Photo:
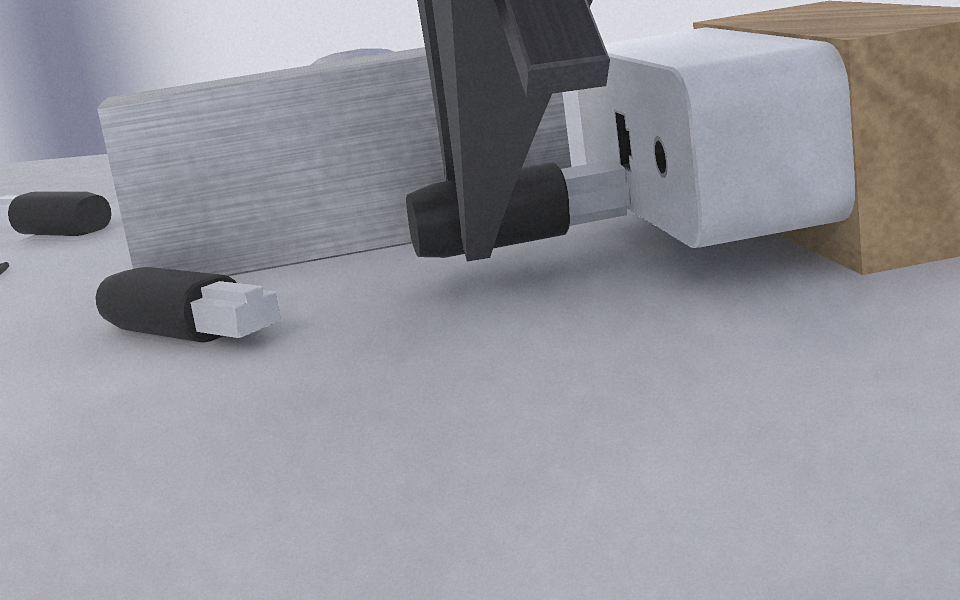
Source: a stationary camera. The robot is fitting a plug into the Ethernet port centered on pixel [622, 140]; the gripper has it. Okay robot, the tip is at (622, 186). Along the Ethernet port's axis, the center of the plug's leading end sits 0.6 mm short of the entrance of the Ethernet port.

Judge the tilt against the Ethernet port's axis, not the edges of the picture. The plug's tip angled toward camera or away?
away
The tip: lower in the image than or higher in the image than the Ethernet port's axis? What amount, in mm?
lower, 10.5 mm
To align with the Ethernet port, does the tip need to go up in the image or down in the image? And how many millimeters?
up, 10.5 mm
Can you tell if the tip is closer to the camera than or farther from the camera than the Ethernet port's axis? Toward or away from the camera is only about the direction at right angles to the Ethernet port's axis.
farther
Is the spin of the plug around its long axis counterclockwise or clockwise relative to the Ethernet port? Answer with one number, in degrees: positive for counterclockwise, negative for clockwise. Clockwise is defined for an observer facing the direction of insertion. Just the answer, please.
-11.4
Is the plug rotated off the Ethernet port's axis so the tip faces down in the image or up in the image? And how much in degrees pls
up, 0.3°
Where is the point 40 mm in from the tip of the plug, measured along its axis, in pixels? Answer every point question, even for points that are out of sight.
(455, 217)
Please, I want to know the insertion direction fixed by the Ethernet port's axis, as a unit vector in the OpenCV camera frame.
[0.97, -0.18, 0.14]
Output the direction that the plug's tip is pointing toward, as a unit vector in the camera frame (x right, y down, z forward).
[0.96, -0.19, 0.19]
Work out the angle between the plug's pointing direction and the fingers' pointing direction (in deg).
89.0°
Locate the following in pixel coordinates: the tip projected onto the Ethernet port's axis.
(620, 140)
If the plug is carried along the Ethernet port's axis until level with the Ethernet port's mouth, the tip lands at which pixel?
(624, 186)
